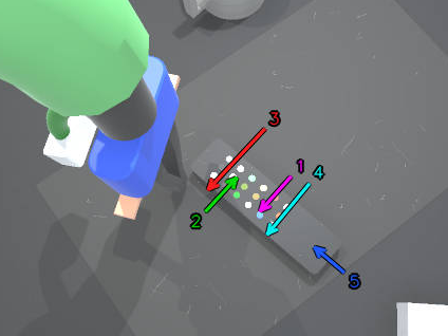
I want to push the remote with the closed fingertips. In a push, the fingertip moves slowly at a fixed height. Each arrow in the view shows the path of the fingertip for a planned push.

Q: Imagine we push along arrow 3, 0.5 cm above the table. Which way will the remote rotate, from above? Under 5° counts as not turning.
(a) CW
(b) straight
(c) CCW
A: c
